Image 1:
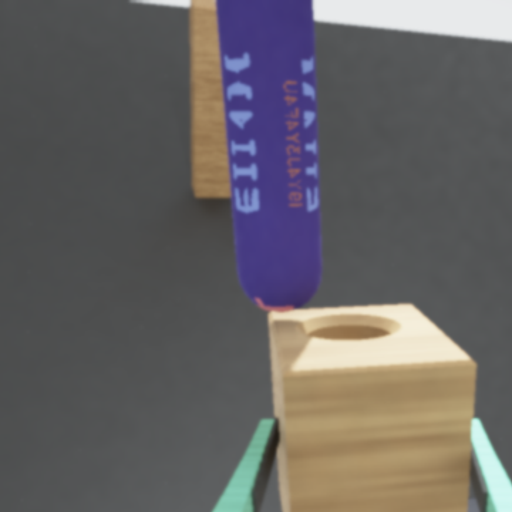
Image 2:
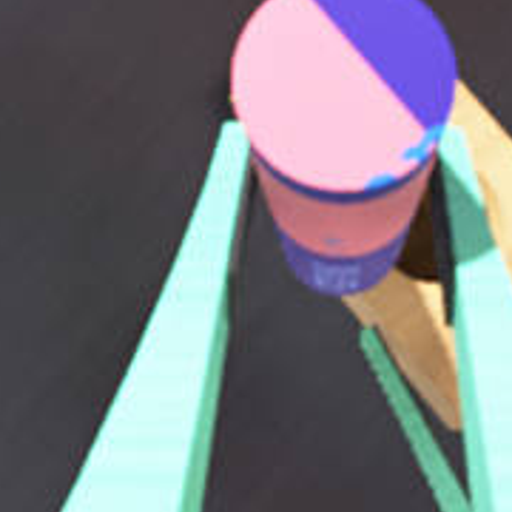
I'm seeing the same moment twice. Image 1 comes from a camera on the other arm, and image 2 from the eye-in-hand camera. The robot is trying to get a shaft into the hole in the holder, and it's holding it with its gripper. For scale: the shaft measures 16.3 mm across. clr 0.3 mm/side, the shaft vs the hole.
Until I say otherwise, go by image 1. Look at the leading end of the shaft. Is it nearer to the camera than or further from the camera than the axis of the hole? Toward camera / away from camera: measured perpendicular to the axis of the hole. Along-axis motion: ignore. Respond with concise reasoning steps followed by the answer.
Tip at (282, 310), hole at (348, 326)
Gap along the axis ≈ 2.2 mm
Pushed straight in, it lands at (282, 321)
Its miss has a component of 6.4 px further from the camera
Scale that way ≈ 1.28 px/mm
Offset = 6.4 / 1.28 = 5.0 mm
=> Further
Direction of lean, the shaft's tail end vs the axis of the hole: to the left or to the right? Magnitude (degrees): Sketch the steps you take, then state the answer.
Tip at (282, 310)
30 mm back along its center line: (273, 146)
If it were straight, that would be at (273, 146)
The difference has a component of 0.0 px to the right
At about 5.59 px/mm, that's 0.0 / 5.59 = 0.0 mm
Its tail end leans asin(0.0 / 30) = 0° that way
=> 0 degrees
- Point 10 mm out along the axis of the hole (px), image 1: (348, 274)
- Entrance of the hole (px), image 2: (434, 225)
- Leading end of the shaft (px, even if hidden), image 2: (341, 243)
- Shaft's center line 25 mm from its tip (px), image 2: (342, 219)
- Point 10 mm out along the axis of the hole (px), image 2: (439, 215)
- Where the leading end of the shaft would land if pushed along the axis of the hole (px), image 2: (341, 245)
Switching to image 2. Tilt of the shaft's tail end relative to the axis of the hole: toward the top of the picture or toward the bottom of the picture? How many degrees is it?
0 degrees
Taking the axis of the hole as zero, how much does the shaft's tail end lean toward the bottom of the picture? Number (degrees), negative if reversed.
0
